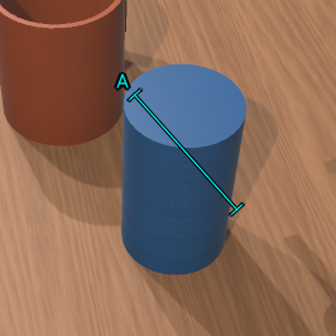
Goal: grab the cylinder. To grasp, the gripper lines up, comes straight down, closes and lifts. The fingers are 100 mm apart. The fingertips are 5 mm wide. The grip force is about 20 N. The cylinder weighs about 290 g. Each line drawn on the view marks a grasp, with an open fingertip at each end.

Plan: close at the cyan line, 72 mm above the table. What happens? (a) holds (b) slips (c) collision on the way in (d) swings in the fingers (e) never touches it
a
